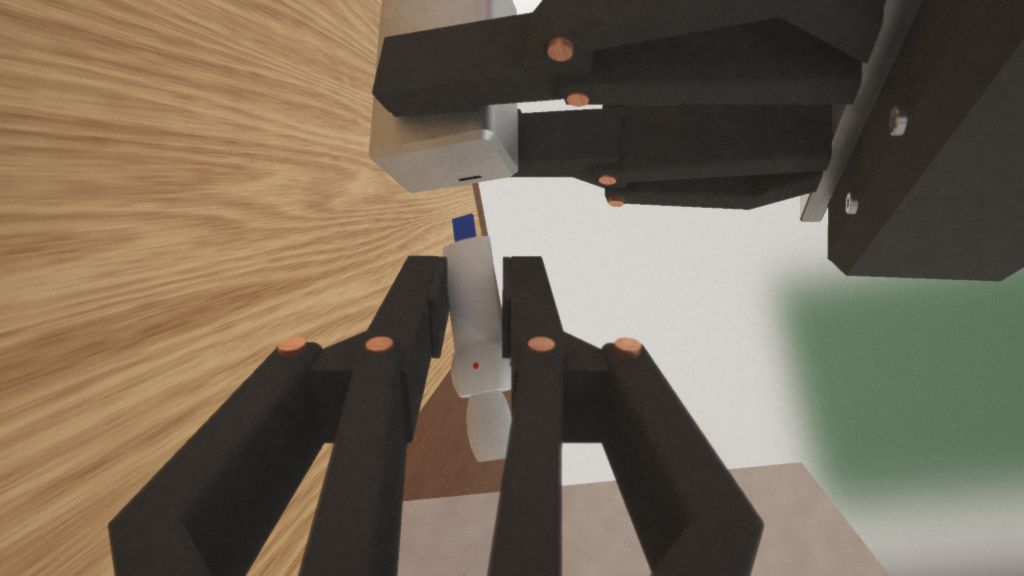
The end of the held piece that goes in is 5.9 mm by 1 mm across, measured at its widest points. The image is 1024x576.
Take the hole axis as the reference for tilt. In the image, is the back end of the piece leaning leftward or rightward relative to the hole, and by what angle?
Rightward, 8°
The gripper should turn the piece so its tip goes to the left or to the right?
So the tip goes to the right.
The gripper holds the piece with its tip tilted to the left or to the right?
The tip is tilted to the left.
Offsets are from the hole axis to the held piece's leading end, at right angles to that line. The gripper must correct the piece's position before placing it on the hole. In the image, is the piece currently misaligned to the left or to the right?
To the left
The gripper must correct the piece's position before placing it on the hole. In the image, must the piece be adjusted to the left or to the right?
To the right
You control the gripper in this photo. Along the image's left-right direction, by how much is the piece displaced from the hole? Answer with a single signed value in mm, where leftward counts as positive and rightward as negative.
+1.7 mm
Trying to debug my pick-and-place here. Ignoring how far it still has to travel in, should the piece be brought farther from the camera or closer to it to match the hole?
Closer
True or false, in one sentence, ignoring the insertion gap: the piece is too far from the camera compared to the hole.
True, it is too far from the camera.
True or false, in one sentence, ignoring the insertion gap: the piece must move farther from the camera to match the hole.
False, it must not move farther from the camera.
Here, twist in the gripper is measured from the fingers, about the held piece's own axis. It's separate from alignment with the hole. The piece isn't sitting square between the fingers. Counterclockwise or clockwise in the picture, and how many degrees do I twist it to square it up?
Clockwise, 21°
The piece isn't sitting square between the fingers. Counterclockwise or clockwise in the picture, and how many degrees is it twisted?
Counterclockwise, 21°
